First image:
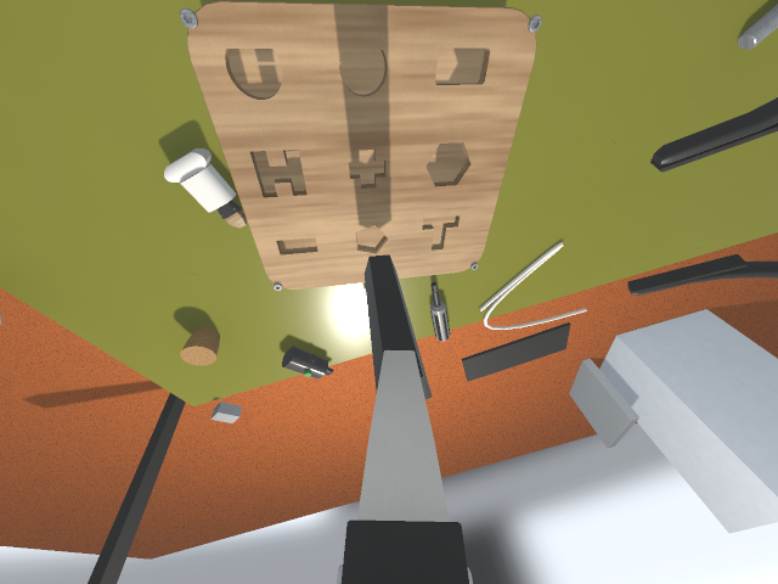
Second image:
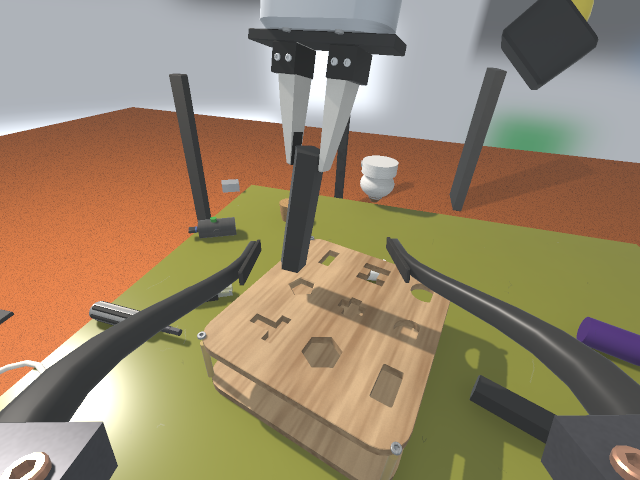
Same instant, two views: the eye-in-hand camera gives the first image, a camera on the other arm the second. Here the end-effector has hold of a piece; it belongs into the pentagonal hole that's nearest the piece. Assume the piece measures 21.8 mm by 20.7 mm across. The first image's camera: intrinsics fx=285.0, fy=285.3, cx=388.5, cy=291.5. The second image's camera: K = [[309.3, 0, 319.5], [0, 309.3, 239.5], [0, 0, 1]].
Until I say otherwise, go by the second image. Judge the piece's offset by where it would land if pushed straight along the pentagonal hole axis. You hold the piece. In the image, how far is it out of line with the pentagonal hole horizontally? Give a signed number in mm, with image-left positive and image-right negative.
+8.6 mm

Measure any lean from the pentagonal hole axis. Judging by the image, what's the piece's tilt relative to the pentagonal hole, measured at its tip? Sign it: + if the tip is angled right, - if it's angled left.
-7°

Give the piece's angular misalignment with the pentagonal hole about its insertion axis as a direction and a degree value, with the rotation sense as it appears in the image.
clockwise 17 deg

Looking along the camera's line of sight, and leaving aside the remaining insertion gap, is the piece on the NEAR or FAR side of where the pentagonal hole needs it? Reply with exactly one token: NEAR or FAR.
FAR

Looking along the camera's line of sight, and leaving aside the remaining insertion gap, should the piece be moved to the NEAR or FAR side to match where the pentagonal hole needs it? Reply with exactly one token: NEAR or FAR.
NEAR
